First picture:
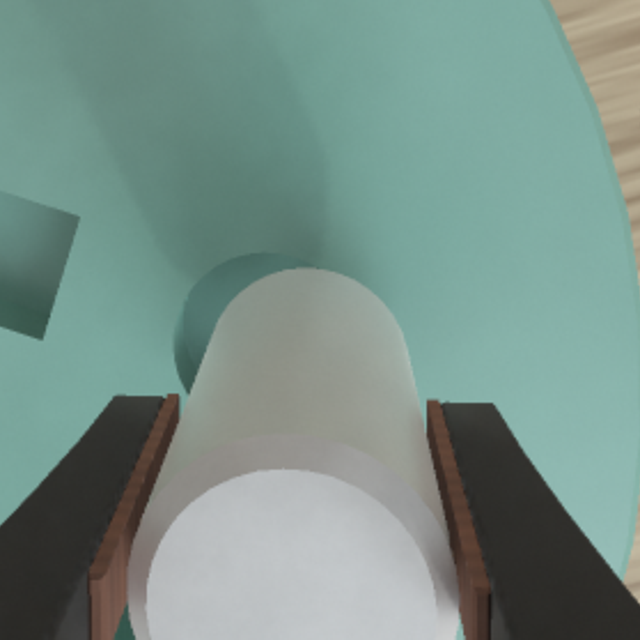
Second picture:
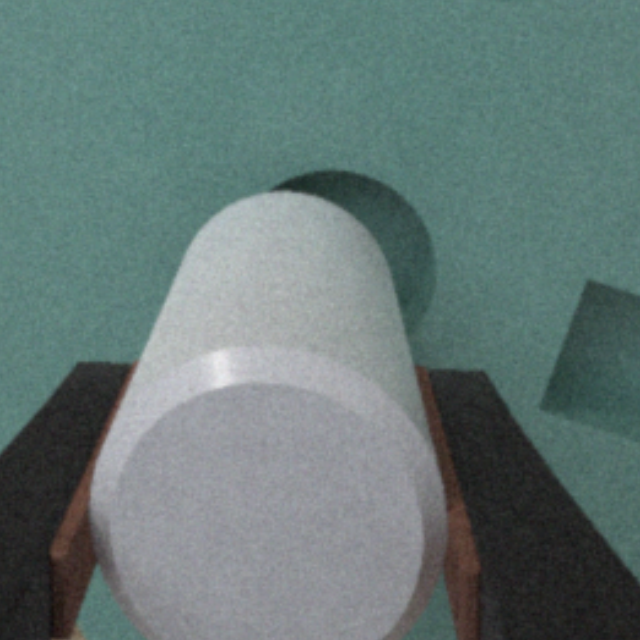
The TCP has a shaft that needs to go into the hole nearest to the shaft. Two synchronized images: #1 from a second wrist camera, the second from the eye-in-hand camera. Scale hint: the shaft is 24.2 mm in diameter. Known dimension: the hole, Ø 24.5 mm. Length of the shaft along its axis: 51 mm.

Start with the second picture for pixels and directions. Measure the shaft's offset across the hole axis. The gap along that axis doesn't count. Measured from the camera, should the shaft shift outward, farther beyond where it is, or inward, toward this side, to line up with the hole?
Inward

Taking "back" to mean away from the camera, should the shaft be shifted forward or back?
forward

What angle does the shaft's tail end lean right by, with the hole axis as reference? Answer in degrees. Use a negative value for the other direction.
1

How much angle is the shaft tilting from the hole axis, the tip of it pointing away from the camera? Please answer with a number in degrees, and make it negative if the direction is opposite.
3

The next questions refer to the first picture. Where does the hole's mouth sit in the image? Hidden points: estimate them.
(266, 346)

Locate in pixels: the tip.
(308, 362)

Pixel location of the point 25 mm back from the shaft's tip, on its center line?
(301, 450)

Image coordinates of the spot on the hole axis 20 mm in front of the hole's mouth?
(259, 397)

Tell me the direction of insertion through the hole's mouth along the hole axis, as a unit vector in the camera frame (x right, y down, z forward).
[0.06, -0.02, 1.00]

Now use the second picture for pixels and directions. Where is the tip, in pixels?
(284, 293)

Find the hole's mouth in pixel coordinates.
(333, 268)

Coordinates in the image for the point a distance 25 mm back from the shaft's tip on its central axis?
(277, 378)

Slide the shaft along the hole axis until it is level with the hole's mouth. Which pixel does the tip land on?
(288, 269)

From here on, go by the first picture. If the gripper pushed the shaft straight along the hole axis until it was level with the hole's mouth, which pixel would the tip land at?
(307, 344)

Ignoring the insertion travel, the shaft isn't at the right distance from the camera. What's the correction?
Move it farther from the camera.
